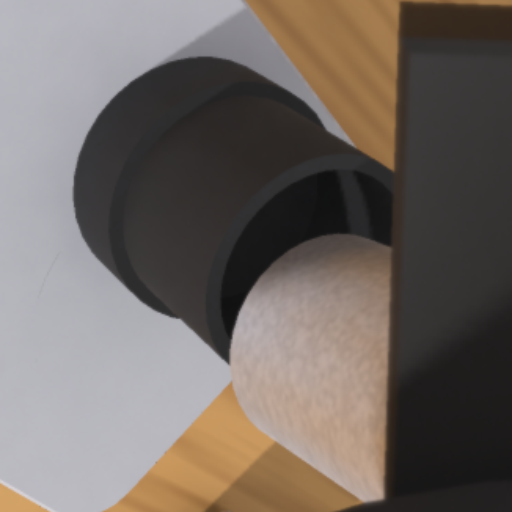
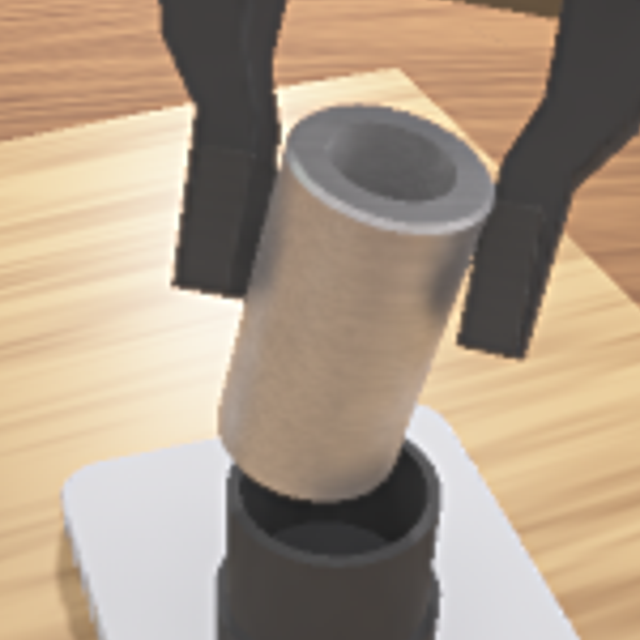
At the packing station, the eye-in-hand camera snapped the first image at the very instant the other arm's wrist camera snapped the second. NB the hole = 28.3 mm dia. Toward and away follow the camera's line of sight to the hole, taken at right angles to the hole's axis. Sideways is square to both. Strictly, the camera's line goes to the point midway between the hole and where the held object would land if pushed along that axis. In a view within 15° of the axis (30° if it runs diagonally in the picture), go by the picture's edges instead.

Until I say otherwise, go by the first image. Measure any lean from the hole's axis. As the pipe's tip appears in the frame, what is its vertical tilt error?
Tip tilted down

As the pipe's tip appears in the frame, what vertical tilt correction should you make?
Tip tilted up

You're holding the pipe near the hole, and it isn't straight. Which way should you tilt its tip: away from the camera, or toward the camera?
toward

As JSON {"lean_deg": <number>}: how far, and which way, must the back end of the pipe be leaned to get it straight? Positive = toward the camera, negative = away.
{"lean_deg": -8}

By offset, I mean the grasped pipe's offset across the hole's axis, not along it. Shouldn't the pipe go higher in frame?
Yes

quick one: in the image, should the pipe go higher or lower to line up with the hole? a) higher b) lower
a
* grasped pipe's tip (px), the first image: (327, 341)
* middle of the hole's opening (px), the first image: (318, 273)
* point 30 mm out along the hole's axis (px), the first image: (469, 388)
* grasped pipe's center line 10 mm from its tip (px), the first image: (374, 365)
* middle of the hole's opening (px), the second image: (334, 487)
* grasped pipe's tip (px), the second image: (307, 431)
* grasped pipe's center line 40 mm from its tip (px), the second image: (374, 219)
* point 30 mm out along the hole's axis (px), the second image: (344, 327)
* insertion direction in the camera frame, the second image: [-0.04, 0.73, 0.68]
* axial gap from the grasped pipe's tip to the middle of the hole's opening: 6.9 mm
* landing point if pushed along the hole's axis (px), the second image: (306, 465)
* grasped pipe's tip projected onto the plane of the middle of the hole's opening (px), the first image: (297, 316)
